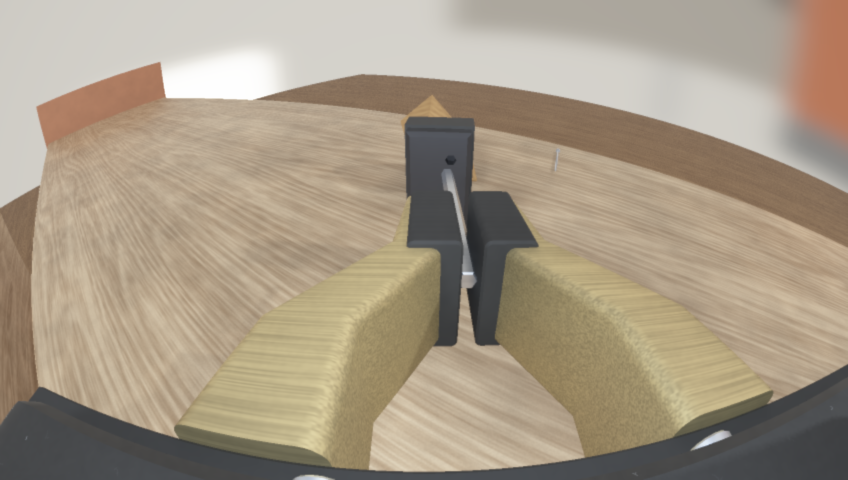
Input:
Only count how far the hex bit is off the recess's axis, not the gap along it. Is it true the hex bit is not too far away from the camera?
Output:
Yes
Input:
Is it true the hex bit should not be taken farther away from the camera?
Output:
No
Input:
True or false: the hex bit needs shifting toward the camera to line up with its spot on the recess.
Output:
False
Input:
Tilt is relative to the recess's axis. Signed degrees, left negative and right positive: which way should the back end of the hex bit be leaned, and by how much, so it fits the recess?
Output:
-5°
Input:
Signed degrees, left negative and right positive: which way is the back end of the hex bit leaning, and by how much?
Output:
+5°
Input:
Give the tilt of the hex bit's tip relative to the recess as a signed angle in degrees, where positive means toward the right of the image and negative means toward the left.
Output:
-5°
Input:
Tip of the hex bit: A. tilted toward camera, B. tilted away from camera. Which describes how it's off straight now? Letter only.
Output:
B
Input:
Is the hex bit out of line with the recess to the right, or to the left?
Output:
left
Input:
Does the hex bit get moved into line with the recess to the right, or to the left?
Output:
right
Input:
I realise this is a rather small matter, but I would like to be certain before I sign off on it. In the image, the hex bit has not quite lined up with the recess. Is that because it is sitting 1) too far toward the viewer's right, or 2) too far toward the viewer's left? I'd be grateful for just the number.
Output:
2
